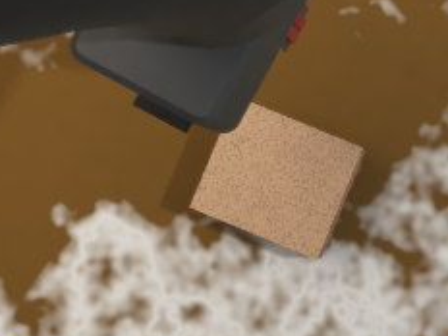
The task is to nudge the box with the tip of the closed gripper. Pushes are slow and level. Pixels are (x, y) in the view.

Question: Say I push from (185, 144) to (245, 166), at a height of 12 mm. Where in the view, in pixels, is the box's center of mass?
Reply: (280, 178)

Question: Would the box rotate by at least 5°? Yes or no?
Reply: No
